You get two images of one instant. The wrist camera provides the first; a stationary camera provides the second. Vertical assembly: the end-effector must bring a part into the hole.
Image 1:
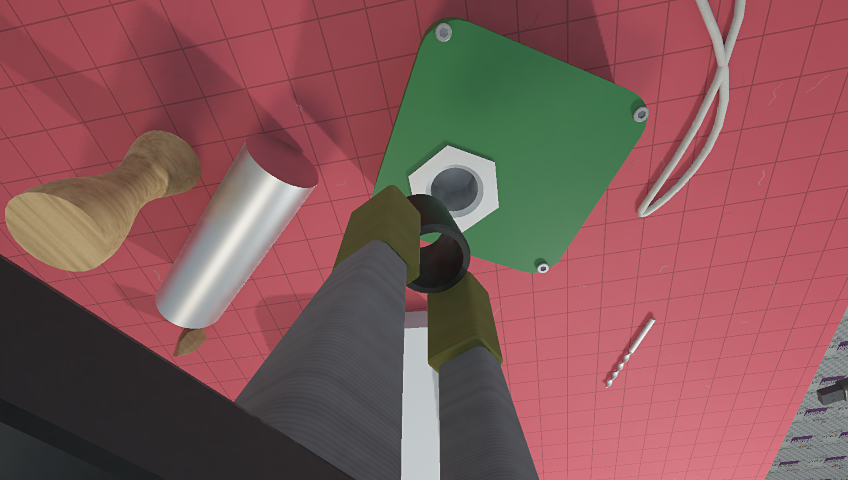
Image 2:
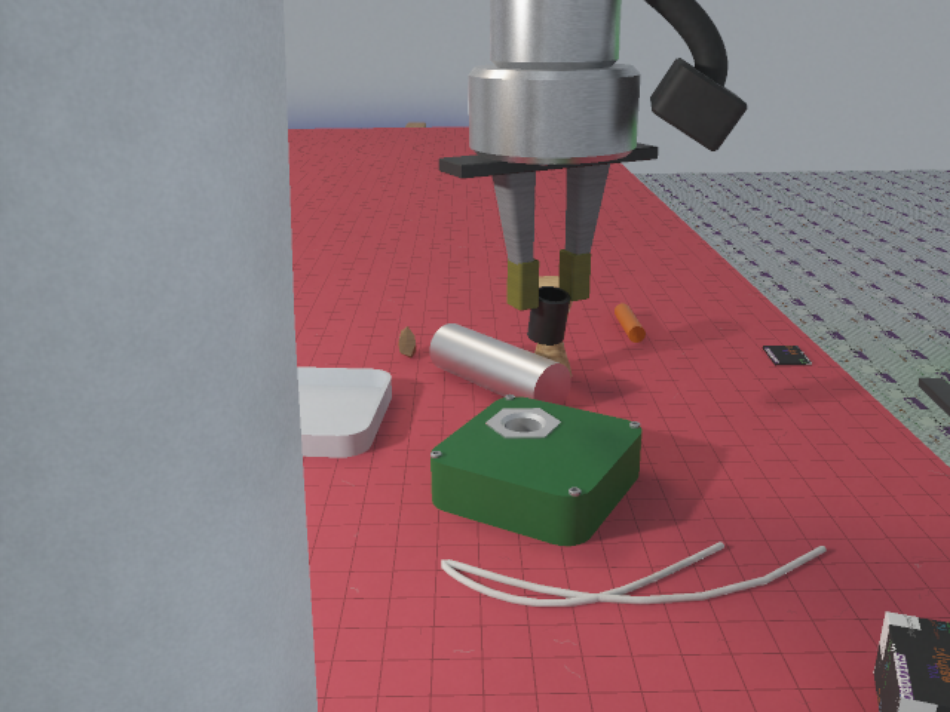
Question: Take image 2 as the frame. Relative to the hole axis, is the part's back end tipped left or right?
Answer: Right
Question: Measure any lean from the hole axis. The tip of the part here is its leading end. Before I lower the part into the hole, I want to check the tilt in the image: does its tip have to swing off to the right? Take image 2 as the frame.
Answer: Yes
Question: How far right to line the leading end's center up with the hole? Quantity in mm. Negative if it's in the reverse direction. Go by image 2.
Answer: -10
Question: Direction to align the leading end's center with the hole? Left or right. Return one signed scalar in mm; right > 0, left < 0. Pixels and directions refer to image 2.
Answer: -10
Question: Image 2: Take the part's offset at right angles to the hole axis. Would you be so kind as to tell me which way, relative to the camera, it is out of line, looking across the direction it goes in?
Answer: Away from the camera
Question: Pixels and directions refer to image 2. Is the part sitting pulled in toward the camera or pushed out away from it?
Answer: Pushed out away from the camera, 12 mm.
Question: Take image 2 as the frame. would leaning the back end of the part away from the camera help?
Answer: yes
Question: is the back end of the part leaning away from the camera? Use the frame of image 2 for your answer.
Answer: no
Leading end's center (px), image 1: (419, 224)
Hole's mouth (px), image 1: (454, 192)
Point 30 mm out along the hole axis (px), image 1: (460, 230)
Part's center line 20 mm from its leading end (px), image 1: (430, 254)
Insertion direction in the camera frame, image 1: [0.00, -0.52, 0.85]
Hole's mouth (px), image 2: (523, 422)
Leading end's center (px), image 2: (545, 335)
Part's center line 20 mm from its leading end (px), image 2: (550, 300)
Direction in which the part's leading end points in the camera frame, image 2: [-0.09, 0.85, 0.52]
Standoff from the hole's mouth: 42 mm
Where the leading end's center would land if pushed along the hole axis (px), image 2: (543, 412)
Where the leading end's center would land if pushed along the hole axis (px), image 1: (420, 170)
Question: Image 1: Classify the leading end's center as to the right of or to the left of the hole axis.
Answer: Left
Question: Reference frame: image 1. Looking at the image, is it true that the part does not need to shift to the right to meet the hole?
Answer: No
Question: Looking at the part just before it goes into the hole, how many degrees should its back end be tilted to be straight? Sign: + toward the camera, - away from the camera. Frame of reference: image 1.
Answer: -7°
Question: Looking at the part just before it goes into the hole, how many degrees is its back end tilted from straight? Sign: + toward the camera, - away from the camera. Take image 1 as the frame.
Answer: +7°
